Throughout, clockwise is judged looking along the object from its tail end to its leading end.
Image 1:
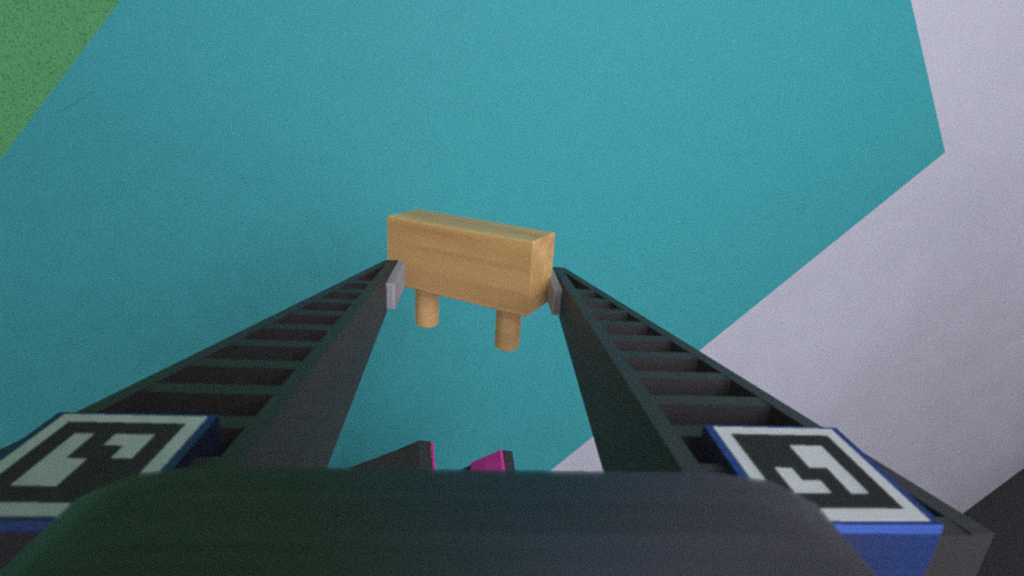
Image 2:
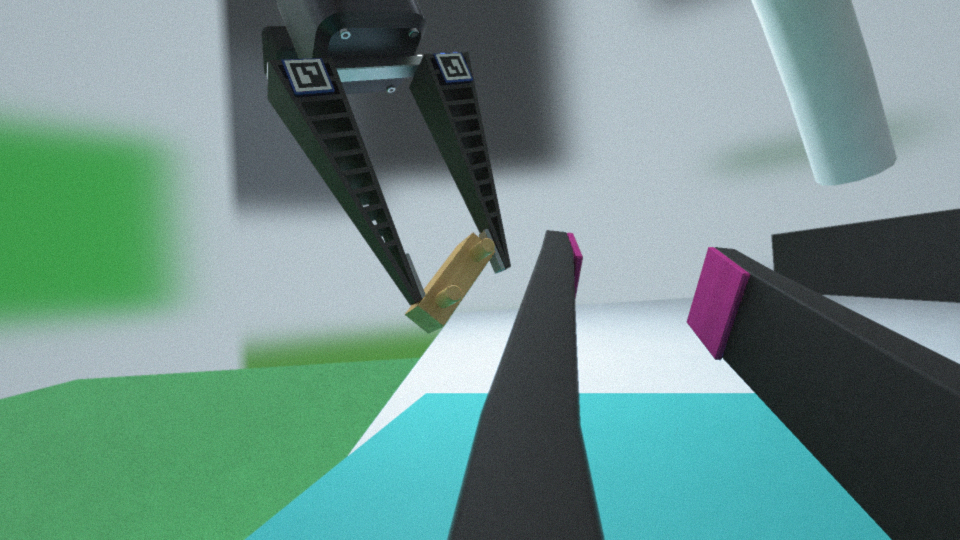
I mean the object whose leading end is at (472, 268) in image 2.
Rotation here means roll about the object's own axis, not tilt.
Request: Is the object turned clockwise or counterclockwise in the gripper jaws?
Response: clockwise

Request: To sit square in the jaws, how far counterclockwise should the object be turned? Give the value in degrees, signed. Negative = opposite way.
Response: 31
